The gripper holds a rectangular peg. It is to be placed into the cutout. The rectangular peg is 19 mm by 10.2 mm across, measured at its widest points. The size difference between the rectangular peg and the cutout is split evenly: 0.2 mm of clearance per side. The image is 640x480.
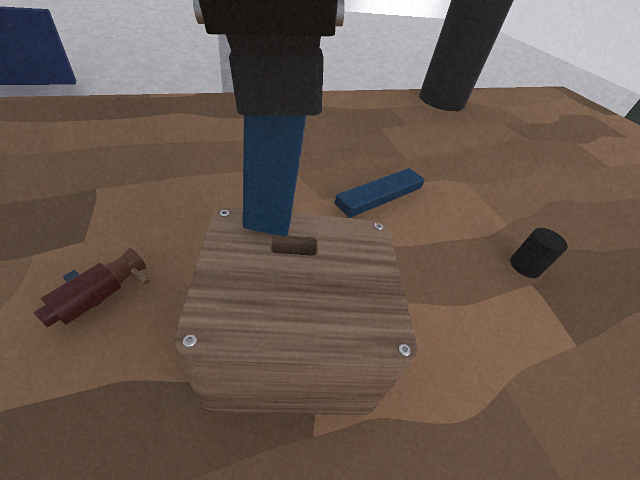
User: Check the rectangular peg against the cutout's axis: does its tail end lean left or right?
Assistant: right

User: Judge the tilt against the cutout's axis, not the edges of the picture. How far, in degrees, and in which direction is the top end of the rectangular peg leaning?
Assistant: 2° to the right

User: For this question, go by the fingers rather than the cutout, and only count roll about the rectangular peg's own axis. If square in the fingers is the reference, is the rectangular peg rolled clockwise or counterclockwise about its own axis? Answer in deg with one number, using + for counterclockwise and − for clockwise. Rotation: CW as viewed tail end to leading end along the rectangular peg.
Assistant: -9

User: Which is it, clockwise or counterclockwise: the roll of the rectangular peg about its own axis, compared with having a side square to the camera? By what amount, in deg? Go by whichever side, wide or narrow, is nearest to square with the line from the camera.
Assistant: 9° clockwise

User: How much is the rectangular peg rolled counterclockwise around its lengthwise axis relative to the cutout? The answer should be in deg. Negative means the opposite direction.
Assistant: -7

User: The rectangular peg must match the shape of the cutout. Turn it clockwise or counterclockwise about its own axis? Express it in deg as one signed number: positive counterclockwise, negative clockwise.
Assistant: 7

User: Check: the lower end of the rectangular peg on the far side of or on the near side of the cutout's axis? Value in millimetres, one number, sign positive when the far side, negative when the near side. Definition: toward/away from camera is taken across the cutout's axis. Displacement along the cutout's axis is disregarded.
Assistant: 6.7

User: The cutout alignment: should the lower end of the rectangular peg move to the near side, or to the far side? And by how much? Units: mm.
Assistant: 6.7 mm to the near side

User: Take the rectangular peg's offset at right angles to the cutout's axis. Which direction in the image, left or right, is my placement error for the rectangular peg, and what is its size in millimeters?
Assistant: Left, 12.0 mm

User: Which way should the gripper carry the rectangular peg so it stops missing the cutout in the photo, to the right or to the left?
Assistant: It should carry it to the right.

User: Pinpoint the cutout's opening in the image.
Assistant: [294, 244]

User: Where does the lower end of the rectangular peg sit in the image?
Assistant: [266, 226]

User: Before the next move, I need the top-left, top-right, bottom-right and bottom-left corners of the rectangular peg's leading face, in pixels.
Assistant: [249, 216], [287, 223], [284, 236], [244, 228]

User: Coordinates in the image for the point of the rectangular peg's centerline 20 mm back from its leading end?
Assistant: [269, 188]

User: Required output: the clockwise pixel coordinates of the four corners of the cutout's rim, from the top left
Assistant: [272, 233], [316, 237], [316, 255], [270, 251]

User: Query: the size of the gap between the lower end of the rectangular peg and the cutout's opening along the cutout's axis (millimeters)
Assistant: 2.9

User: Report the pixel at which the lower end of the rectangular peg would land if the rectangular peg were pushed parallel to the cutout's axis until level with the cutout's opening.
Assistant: [266, 231]

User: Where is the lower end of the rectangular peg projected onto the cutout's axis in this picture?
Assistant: [294, 239]

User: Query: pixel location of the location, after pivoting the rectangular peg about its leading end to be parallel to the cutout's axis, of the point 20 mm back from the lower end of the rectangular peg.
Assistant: [267, 188]
